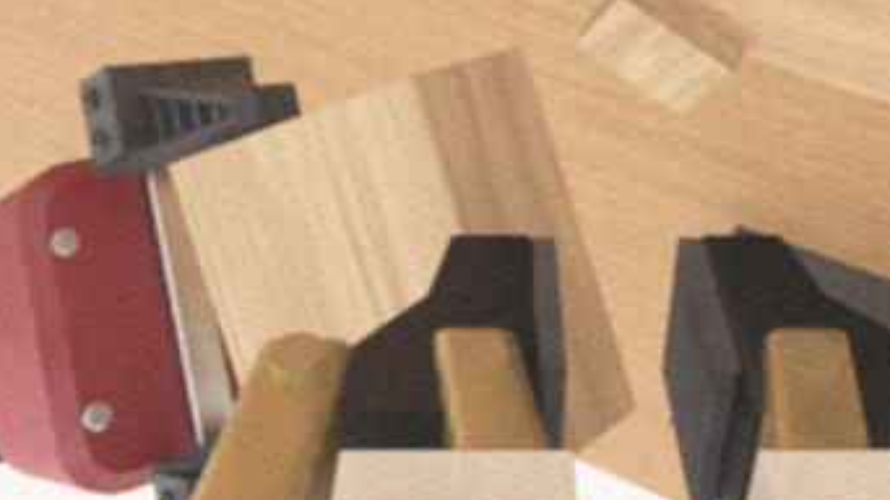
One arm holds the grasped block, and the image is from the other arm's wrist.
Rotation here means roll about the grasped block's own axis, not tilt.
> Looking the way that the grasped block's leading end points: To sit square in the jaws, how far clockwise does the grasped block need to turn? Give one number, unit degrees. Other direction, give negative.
-8
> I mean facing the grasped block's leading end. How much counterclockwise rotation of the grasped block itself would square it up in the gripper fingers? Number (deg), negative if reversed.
-8
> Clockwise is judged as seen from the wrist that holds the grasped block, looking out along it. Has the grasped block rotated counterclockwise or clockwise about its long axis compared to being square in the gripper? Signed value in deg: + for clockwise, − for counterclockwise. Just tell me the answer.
8
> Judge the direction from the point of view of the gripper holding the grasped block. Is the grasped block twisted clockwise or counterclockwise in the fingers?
clockwise
